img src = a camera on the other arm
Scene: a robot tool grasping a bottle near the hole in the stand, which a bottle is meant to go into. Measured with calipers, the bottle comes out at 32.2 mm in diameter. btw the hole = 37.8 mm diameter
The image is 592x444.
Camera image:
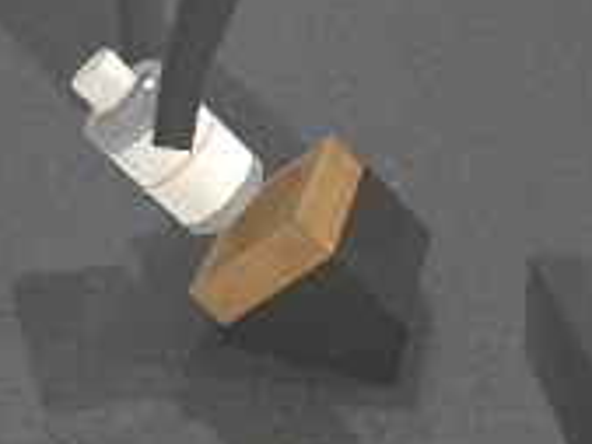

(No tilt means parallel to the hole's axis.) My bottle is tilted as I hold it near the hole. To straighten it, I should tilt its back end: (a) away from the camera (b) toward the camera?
a
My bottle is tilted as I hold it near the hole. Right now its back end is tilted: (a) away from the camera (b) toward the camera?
b
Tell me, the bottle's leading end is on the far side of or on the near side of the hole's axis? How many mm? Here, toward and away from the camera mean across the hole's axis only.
Can't tell exactly from this view: probably between 18.0 mm to the near side and 4.0 mm to the far side. A closer look or another angle would help.
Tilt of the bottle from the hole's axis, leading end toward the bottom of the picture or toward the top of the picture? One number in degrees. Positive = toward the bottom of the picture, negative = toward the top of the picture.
-1
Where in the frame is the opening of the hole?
x=263, y=206
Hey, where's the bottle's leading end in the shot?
x=230, y=201
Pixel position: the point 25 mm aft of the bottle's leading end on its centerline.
x=178, y=151
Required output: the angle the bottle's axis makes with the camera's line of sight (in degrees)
67°
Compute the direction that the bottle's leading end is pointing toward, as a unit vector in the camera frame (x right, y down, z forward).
[0.64, 0.63, 0.44]
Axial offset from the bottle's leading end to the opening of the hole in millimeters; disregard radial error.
12.2 mm
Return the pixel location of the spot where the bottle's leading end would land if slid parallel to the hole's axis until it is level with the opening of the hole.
x=255, y=226
